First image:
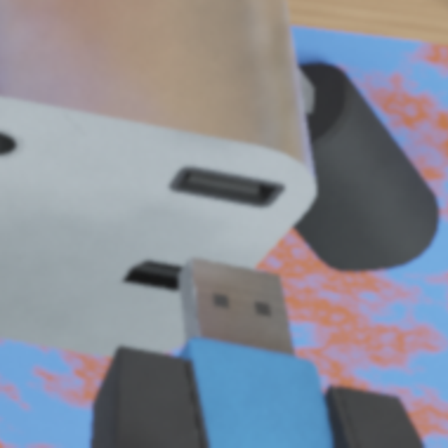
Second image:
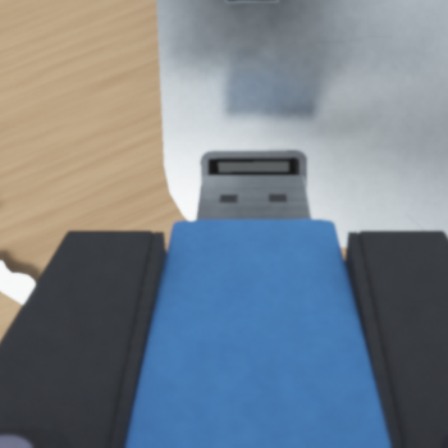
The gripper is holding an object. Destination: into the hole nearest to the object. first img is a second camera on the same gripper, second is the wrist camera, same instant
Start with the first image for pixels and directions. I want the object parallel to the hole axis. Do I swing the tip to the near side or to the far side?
near side
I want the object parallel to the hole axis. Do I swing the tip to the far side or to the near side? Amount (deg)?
near side, 8 degrees
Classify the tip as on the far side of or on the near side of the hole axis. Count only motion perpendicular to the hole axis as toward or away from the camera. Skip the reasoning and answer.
far side
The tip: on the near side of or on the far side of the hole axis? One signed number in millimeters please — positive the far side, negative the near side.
+1.6
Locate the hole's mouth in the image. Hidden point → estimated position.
(226, 187)
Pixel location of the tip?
(228, 274)
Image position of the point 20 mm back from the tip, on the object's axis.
(251, 429)
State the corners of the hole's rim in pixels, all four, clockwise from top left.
(187, 169), (278, 186), (263, 204), (175, 187)
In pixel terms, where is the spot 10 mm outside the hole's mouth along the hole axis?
(233, 258)
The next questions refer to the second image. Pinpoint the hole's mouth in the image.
(253, 175)
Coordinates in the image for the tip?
(252, 191)
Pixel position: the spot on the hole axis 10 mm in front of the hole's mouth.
(253, 201)
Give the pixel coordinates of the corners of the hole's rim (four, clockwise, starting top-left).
(207, 158), (299, 157), (299, 191), (208, 192)
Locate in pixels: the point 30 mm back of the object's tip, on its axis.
(256, 387)
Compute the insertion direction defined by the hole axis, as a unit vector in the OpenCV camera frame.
[0.00, -0.27, 0.96]
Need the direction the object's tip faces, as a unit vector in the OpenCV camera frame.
[-0.01, -0.40, 0.92]
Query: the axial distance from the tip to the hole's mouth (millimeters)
11.3 mm
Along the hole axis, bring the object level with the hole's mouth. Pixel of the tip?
(253, 162)
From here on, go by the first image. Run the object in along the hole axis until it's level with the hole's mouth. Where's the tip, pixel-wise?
(221, 193)
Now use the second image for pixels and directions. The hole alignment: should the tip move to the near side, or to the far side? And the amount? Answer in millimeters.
far side, 1.8 mm
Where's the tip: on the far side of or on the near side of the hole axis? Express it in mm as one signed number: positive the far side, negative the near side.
-1.8
